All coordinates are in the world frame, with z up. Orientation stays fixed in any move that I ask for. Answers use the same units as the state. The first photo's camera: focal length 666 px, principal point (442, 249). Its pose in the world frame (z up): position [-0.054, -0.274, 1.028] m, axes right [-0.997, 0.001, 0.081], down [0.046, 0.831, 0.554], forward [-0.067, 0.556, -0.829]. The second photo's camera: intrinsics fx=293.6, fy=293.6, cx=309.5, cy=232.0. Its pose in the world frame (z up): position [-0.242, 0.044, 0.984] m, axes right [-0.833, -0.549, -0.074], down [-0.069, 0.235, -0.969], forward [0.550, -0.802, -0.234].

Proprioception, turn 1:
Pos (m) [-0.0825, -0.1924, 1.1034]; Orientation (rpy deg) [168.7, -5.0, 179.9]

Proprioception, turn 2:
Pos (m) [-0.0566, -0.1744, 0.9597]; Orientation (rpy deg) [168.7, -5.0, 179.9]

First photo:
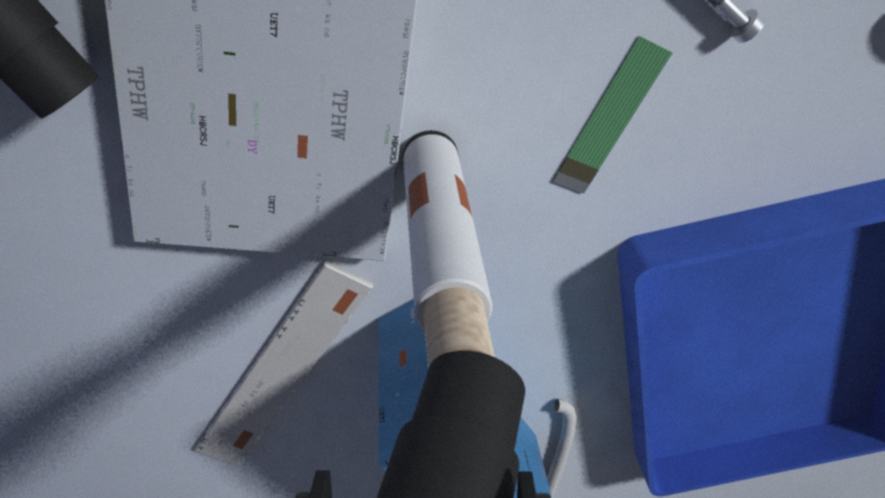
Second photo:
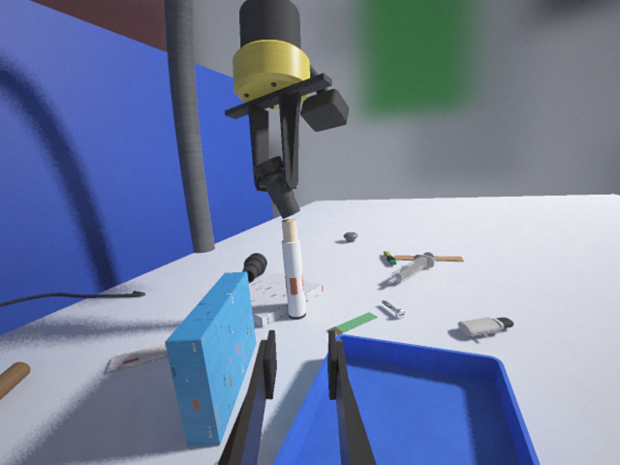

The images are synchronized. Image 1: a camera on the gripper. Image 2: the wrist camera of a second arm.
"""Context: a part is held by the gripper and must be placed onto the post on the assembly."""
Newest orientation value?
[168.7, -5.0, 179.9]

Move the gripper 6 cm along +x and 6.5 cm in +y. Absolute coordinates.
[0.0034, -0.1094, 0.9597]

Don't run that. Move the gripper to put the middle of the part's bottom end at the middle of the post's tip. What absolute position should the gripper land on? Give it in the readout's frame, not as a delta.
[-0.0546, -0.1717, 0.9547]
